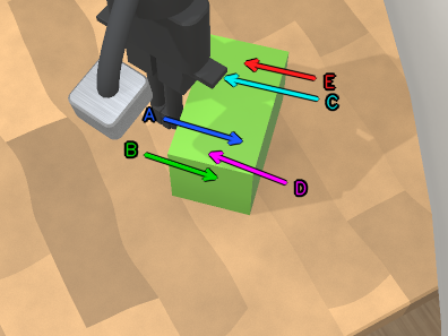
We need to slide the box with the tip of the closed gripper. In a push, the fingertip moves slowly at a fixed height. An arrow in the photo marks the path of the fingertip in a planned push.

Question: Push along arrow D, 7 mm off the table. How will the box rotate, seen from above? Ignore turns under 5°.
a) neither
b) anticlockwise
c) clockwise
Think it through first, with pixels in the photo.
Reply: The push goes from [285, 182] to [211, 154].
In the photo, it goes mostly left.
The center of mass is at [229, 124]. Projected to the push's height, it's at [229, 141].
The push's line passes below the center of mass.
Pushing left, below the center of mass, turns it clockwise.
Answer: c
